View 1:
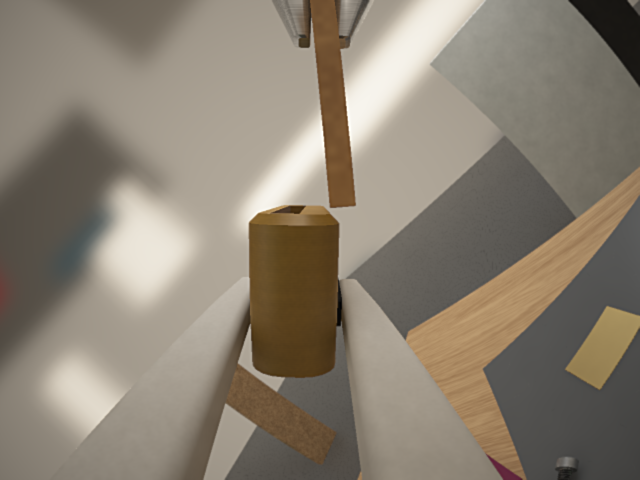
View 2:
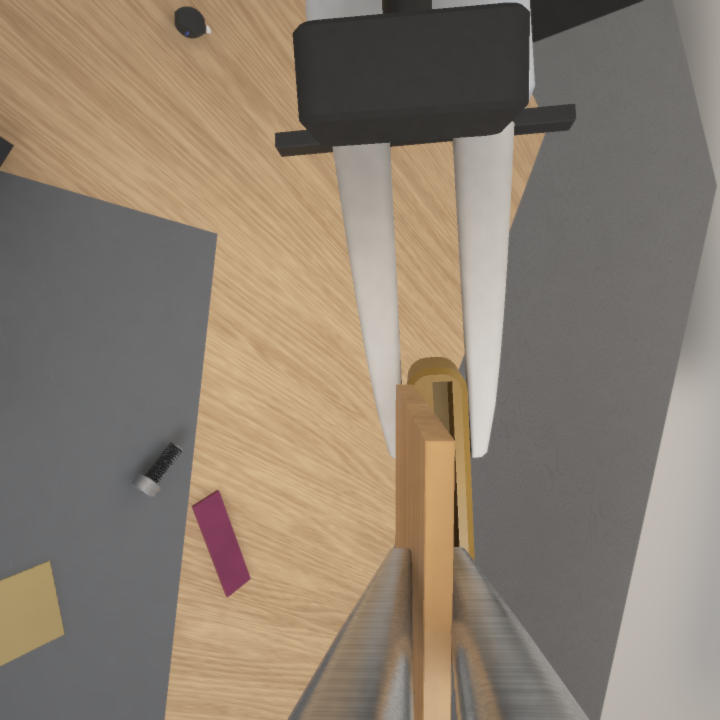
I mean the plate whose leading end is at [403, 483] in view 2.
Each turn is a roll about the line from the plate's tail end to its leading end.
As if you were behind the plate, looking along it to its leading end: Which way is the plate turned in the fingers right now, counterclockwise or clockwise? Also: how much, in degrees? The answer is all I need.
Clockwise, 3 degrees
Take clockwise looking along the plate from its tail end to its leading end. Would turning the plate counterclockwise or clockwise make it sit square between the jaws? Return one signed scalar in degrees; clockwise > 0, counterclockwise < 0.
-3
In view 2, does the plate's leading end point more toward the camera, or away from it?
Away
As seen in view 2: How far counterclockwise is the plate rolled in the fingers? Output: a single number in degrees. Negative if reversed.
-3
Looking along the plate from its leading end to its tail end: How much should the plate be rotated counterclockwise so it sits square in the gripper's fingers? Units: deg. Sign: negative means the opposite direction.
-3
